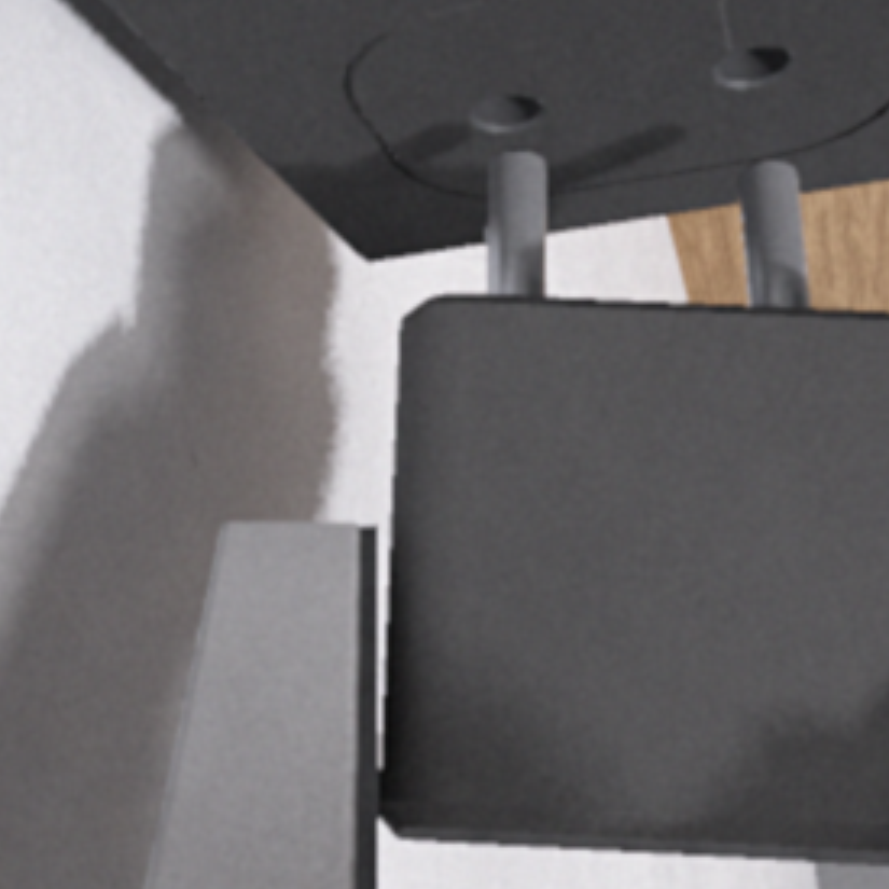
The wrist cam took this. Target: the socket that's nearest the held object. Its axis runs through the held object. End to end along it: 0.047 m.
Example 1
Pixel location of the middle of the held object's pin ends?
(641, 165)
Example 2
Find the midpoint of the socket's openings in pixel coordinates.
(627, 91)
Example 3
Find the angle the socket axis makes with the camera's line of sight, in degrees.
62°
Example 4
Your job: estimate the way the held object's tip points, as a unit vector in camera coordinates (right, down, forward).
[0.05, -0.89, 0.45]
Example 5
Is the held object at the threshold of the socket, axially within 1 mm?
no
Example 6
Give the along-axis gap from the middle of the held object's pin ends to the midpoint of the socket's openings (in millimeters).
5.8 mm
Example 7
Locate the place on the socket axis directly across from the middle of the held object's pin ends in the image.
(636, 159)
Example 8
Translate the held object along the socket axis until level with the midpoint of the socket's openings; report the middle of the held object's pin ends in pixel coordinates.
(633, 98)
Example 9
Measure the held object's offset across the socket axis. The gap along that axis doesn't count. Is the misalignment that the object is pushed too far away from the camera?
Yes
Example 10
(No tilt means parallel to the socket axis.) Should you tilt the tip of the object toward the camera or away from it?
toward
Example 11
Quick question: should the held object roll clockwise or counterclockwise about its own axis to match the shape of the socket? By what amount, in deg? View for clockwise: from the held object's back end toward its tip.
counterclockwise, 19°
